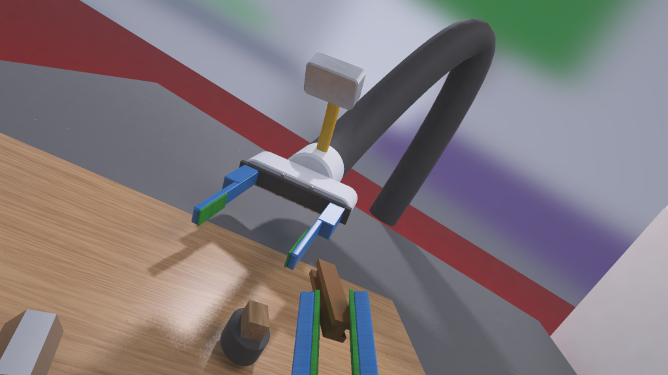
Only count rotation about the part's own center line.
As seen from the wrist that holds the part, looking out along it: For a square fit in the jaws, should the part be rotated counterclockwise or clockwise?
counterclockwise

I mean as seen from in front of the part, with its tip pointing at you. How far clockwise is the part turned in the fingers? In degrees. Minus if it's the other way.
-32
